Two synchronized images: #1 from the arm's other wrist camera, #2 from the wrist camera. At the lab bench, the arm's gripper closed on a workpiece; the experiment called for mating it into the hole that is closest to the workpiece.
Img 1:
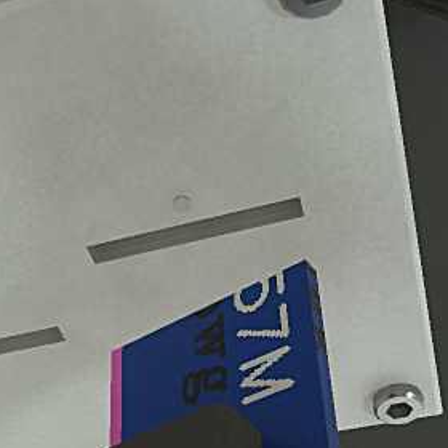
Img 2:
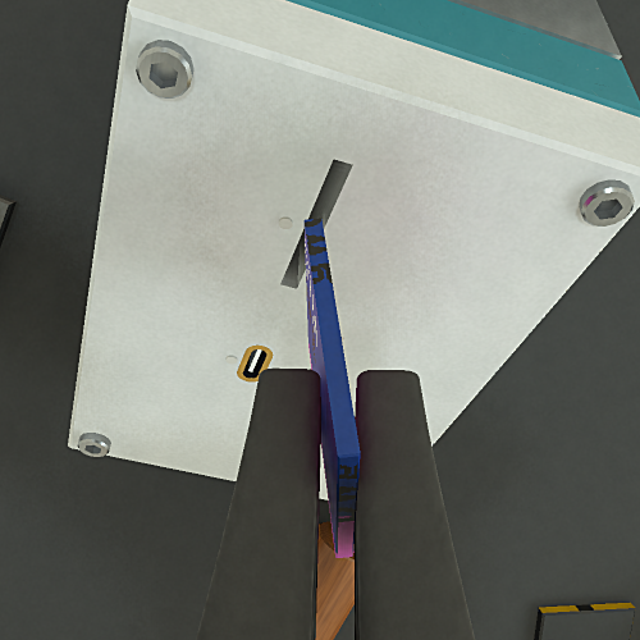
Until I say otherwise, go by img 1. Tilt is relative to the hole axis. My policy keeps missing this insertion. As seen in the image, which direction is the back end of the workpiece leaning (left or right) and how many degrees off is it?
Right, 3 degrees

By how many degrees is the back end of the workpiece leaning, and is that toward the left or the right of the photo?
3°, toward the right.

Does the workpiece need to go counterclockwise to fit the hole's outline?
No

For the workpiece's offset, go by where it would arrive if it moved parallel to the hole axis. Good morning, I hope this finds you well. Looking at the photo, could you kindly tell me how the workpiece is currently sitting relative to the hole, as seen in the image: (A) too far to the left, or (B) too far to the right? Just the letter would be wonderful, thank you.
B

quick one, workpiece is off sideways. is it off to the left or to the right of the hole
to the right

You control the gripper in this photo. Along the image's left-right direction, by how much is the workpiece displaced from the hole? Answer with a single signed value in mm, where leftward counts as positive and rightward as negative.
-2 mm

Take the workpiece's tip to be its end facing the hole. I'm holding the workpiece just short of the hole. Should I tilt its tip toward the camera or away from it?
Away from the camera.
